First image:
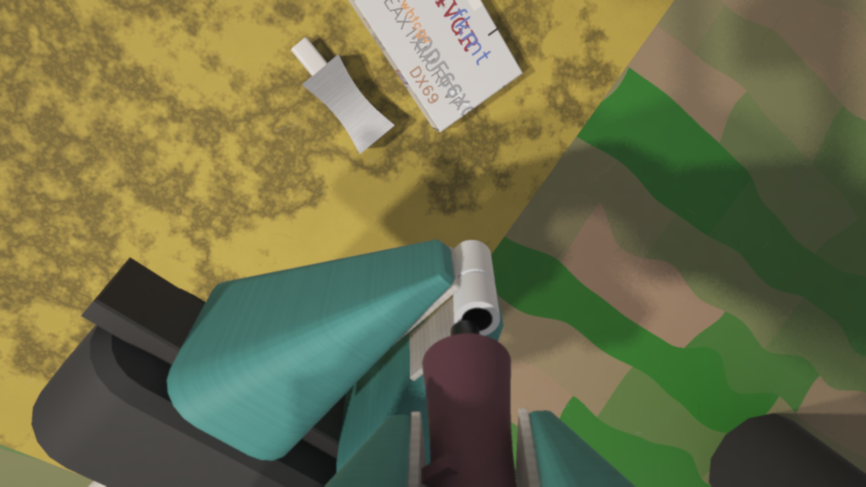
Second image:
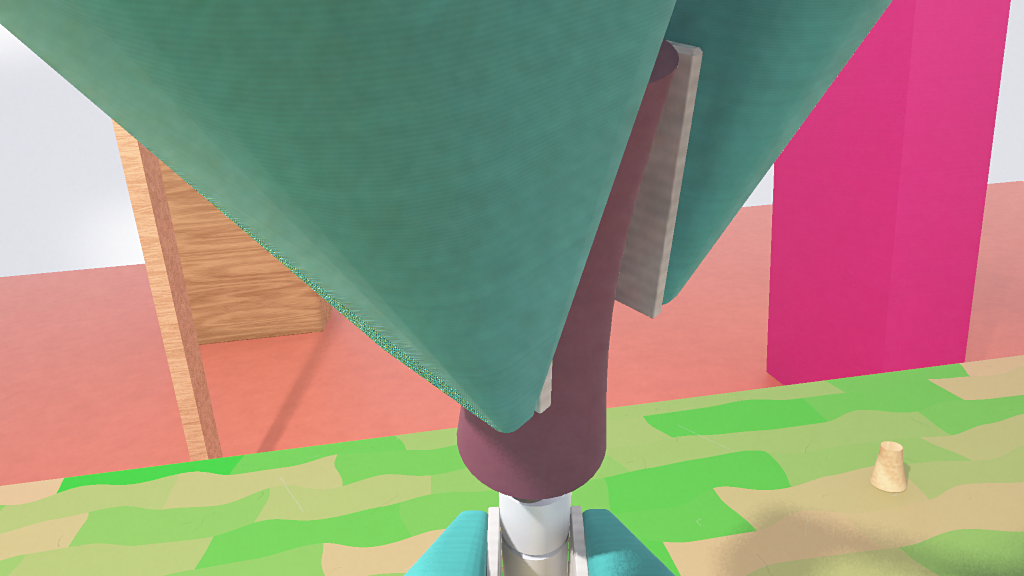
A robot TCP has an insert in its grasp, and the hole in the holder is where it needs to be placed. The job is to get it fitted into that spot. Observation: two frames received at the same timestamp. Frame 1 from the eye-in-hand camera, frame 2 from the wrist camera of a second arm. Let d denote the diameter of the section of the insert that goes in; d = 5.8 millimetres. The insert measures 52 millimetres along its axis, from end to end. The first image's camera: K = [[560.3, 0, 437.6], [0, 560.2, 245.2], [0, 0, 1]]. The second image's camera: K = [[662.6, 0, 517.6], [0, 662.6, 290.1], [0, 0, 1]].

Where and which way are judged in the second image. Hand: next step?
Tilt the insert's tail end 3° left and 3° away from the camera, pivoting on its leading end. Shift the insert 0.9 mm right and 2.6 mm away from the camera. Then slide it straight in.
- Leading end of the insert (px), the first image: (464, 330)
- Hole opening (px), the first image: (477, 319)
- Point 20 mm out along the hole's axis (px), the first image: (483, 395)
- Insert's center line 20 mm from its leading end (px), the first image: (469, 414)
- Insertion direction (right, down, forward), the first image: [0.00, -0.54, 0.84]
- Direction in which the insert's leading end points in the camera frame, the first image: [0.00, -0.60, 0.80]
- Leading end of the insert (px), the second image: (528, 483)
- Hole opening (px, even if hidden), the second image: (535, 475)
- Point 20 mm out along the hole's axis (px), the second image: (535, 354)
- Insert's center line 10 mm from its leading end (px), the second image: (532, 428)
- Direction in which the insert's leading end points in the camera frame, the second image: [-0.04, 0.78, 0.62]
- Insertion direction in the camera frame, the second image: [0.01, 0.81, 0.59]
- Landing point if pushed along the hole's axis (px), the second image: (528, 493)
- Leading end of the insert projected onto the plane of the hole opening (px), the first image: (464, 324)
